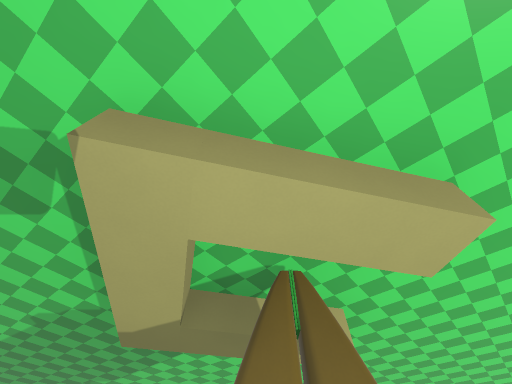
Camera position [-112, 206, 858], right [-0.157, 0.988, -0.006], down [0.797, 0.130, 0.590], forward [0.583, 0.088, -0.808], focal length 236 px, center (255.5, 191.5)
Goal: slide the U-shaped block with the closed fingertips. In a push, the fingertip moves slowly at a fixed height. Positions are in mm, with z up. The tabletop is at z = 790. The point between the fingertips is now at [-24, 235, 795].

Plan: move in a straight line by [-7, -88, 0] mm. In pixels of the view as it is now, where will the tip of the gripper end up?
[73, 242]

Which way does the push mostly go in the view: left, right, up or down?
left

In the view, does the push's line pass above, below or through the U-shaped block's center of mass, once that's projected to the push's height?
Through it

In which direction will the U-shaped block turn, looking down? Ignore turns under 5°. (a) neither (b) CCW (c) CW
a
